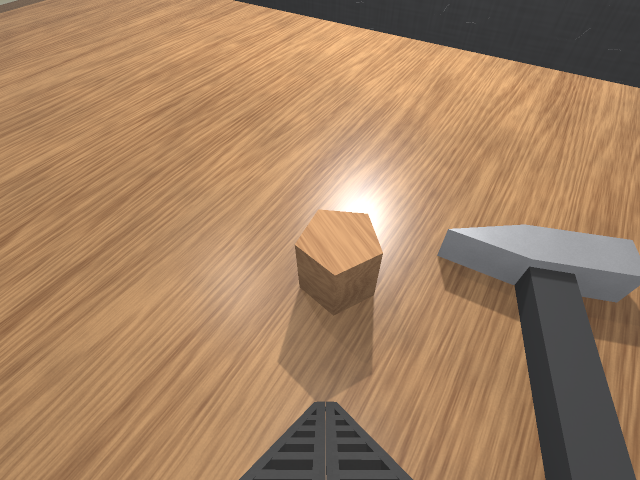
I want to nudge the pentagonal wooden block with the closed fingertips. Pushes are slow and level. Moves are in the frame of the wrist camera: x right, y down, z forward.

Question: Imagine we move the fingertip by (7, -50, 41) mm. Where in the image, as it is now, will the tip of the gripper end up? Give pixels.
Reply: (337, 279)

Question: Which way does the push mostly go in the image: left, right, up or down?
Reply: up

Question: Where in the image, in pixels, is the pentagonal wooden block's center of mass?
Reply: (338, 261)

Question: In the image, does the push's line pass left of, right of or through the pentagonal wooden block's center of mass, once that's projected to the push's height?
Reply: Through it

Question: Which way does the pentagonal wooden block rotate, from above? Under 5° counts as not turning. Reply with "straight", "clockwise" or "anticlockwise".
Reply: straight

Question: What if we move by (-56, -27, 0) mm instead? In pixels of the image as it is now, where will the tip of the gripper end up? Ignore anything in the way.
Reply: (194, 343)

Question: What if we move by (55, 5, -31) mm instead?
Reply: (489, 465)
